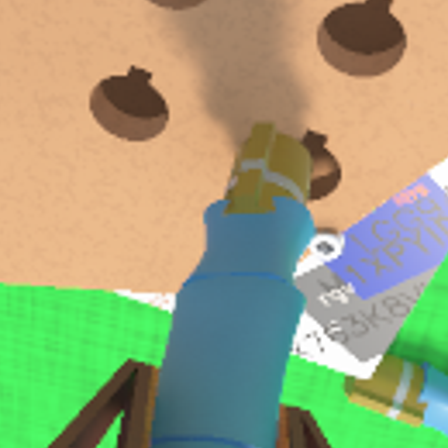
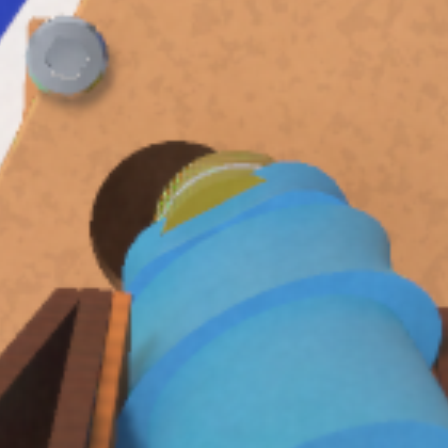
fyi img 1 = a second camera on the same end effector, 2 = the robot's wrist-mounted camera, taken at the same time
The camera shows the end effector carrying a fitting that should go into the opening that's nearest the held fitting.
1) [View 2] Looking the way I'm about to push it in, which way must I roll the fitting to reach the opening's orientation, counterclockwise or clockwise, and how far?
Clockwise, 30°.
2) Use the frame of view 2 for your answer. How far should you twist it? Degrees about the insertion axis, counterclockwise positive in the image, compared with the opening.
-30
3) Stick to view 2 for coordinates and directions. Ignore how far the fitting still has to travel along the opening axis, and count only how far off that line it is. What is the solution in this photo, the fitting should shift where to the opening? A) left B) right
A
